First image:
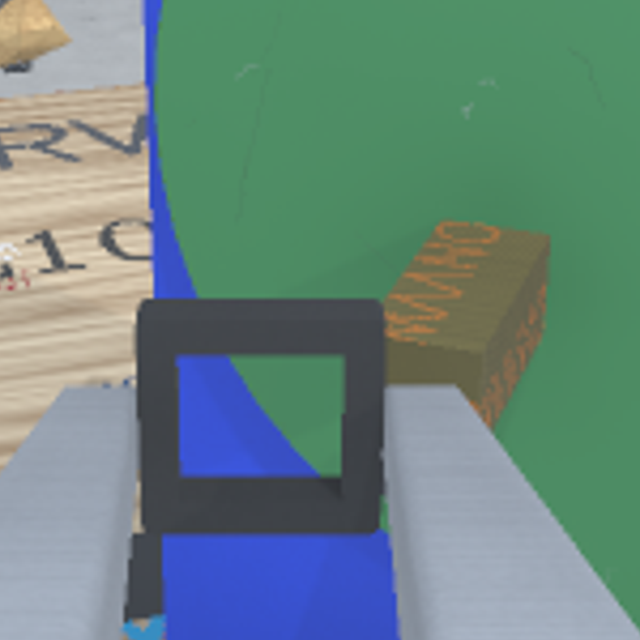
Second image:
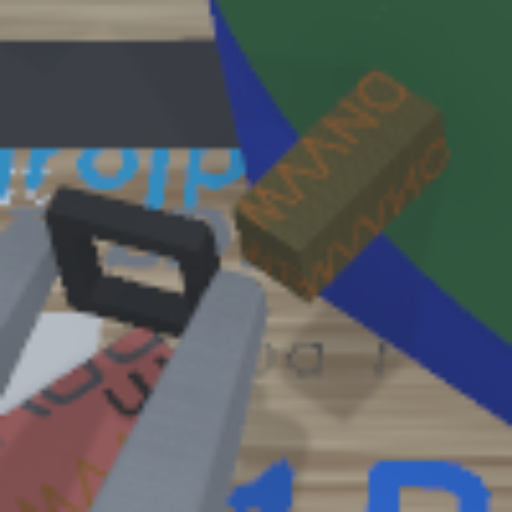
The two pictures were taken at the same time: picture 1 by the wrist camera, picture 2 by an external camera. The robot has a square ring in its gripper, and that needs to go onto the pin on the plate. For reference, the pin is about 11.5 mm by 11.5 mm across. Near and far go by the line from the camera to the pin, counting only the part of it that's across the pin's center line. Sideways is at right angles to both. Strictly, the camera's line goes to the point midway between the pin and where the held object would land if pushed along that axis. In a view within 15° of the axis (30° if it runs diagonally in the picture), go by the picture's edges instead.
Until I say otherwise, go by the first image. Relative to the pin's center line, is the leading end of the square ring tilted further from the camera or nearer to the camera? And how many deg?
further, 11°
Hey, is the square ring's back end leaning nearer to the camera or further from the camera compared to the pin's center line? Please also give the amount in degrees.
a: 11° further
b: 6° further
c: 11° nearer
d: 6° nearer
c
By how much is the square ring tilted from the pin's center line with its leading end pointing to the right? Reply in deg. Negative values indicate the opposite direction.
-17
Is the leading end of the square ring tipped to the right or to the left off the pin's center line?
left
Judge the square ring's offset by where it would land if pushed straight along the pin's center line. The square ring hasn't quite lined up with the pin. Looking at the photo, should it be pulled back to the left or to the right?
It should be pulled back to the right.
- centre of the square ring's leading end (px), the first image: [260, 405]
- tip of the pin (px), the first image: [418, 398]
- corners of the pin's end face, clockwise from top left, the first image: [360, 332], [482, 353], [475, 462], [357, 441]
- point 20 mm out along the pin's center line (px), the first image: [351, 508]
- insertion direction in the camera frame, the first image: [0.35, -0.45, 0.82]
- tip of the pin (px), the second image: [270, 255]
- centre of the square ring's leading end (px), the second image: [146, 252]
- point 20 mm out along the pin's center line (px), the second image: [163, 361]
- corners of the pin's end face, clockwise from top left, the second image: [231, 206], [298, 252], [309, 304], [243, 258]
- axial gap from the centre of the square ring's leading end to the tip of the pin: 10.4 mm
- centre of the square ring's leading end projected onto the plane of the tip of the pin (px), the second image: [201, 199]
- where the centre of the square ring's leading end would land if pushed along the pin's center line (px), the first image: [299, 354]
